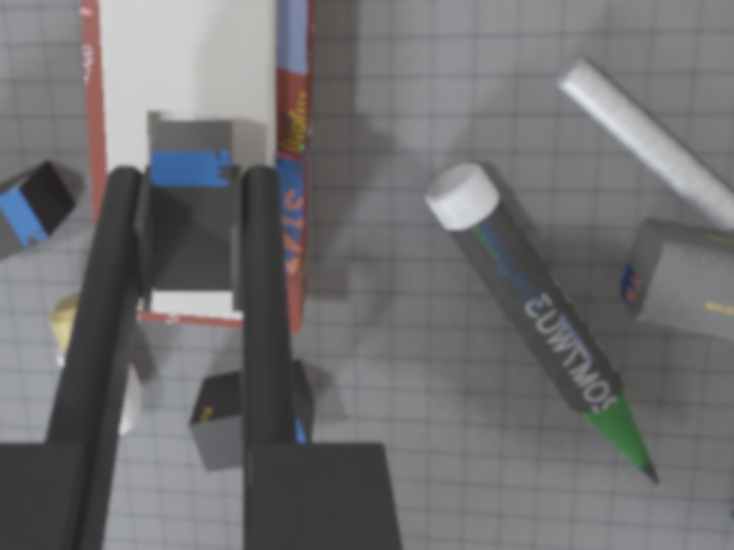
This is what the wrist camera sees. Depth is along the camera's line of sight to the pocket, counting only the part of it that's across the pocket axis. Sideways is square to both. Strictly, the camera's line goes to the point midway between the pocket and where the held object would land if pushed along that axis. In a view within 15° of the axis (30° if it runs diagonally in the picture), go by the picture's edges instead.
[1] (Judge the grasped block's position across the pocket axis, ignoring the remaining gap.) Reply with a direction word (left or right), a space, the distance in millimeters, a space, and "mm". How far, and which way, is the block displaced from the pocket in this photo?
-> right 4.4 mm
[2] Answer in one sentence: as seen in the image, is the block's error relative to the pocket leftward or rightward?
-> Its error is rightward.
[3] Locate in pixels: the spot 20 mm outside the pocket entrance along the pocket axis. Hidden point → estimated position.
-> (163, 206)
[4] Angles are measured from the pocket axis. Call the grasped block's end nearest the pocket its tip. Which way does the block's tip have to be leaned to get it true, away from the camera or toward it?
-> Toward
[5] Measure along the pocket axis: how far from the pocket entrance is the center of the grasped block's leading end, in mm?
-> 6.1 mm
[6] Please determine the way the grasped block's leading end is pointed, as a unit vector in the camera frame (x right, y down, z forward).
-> [0.00, -0.25, 0.97]
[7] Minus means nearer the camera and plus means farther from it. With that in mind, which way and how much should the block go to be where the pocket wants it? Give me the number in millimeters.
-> +2.6 mm
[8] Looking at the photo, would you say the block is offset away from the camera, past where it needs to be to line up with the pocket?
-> No
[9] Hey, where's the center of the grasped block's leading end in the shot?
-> (197, 184)
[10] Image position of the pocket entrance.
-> (182, 174)
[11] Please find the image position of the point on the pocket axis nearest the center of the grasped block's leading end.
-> (177, 183)
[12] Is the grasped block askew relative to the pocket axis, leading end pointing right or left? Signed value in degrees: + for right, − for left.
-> -7
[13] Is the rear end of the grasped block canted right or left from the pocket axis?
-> right
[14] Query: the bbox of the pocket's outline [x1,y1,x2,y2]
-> [145, 109, 218, 237]
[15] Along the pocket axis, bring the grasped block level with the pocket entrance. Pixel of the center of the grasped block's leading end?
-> (202, 175)
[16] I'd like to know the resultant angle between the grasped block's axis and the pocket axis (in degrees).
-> 9 degrees
